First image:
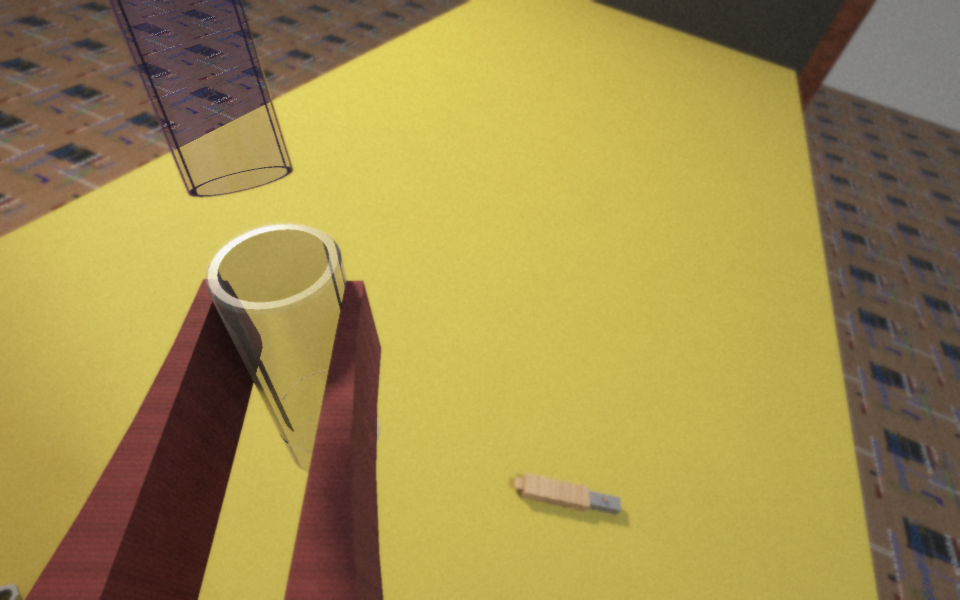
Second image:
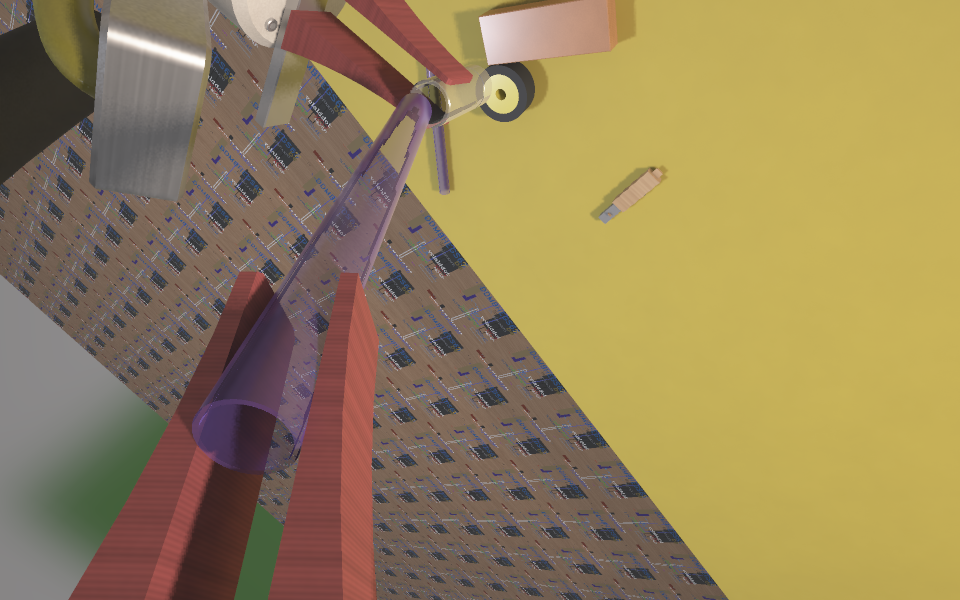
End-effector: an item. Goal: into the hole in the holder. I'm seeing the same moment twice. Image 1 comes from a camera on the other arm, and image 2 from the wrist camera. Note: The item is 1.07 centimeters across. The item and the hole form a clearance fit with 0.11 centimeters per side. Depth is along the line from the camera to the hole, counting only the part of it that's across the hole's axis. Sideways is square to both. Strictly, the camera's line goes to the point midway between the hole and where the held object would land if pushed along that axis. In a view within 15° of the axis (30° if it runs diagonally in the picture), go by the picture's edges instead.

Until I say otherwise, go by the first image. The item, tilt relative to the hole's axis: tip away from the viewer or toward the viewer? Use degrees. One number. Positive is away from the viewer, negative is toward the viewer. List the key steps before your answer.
If it were straight, the item would be seen about 59° from end-on
It's seen about 79° from end-on
Its rear end leans 79 - 59 = 20° away from the viewer, so its tip points toward the viewer
Answer: -20

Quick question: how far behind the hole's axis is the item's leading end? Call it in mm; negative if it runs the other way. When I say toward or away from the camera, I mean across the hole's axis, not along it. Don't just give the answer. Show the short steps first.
The first image: tip at x=242, y=180, hole at x=274, y=263
The second image: tip at x=415, y=110, hole at x=428, y=104
Let g be the gap along the axis, d the offset away from the first image's camera, and s the offset to the right in the first image
s ≈ -0.2 mm
In the first image it looks 9.1 mm out along the axis: 0.77 g + 0.64 d = 9.1
In the second image it looks 4.8 mm out along the axis: 0.48 g - 0.78 d + 0.39 s = 4.8
Solving: g = 11.3 mm, d = 0.7 mm
Answer: 0.7

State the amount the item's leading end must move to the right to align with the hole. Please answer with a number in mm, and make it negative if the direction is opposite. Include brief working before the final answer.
Tip at x=242, y=180, hole at x=274, y=263
Gap along the axis ≈ 11.2 mm
Pushed straight in, it lands at x=270, y=260
Its miss has a component of 2.1 px to the left
Scale that way ≈ 8.86 px/mm
Offset = 2.1 / 8.86 = 0.2 mm
Answer: 0.2
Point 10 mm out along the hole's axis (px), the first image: x=249, y=193
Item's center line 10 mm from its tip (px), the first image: x=205, y=78
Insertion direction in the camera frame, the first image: [-0.02, 0.69, 0.73]
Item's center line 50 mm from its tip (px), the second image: x=390, y=159
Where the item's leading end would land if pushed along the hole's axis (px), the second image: x=430, y=103
